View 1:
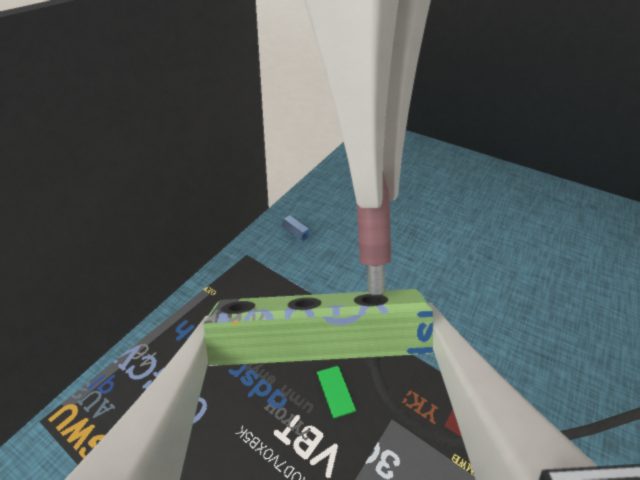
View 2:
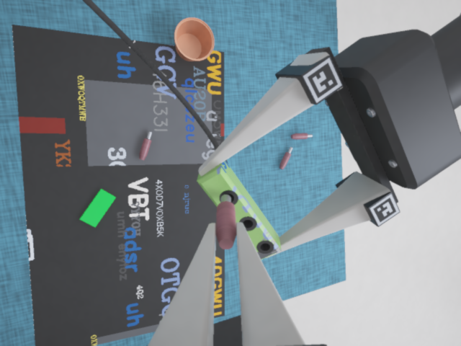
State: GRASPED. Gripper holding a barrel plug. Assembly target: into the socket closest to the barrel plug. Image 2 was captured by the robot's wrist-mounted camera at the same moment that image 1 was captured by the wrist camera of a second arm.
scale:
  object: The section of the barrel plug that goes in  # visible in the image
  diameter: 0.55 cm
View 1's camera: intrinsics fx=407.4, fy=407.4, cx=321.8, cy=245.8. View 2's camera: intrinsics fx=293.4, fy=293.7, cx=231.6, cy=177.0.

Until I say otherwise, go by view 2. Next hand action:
Tilt the barrel plug's tail end 2° to the left, pivoting on its tip. Move the barrel plug 1.6 mm to the right and 1.2 mm further from the camera. Then push it straight in.
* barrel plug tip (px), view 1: (376, 293)
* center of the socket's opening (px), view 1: (370, 299)
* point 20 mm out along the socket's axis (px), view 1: (369, 237)
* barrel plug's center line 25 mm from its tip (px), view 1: (373, 215)
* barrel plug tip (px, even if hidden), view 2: (225, 197)
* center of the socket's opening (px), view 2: (228, 198)
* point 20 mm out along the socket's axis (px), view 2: (227, 219)
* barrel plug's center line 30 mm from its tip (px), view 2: (226, 231)
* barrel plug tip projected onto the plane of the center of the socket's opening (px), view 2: (225, 196)
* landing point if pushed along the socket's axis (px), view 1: (376, 298)
